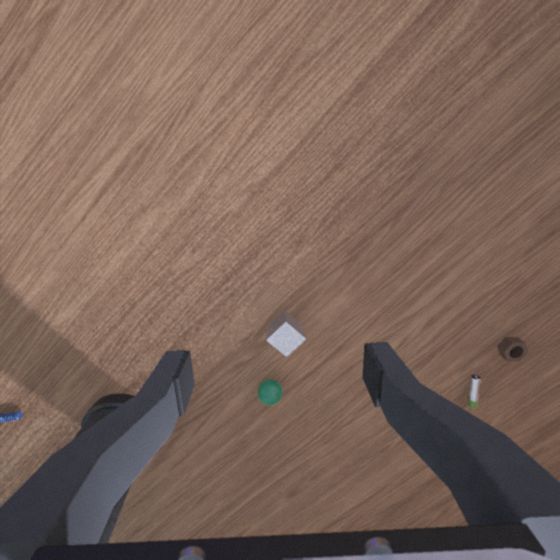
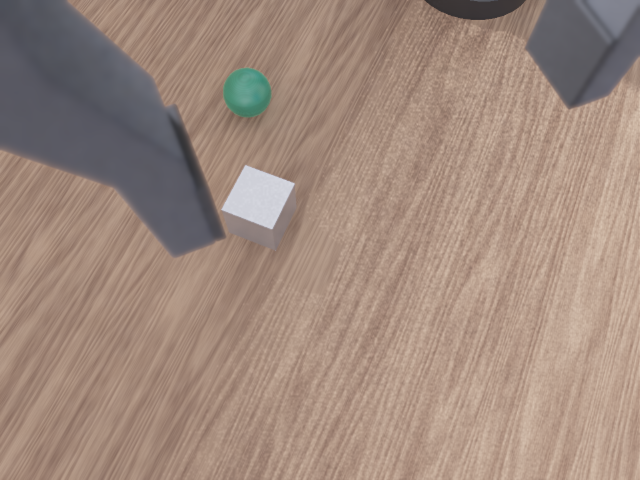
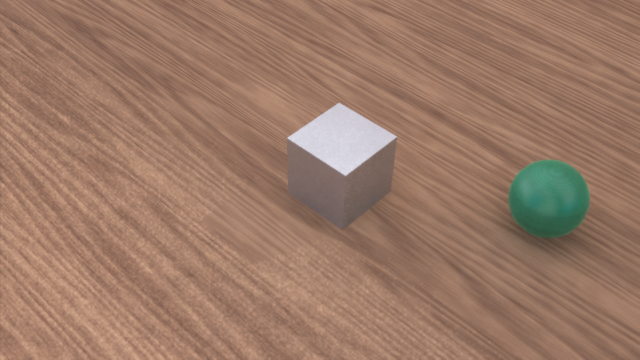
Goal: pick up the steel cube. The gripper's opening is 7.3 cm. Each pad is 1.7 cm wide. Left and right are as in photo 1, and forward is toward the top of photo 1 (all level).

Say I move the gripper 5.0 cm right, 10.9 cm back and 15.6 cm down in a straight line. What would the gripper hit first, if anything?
Nothing
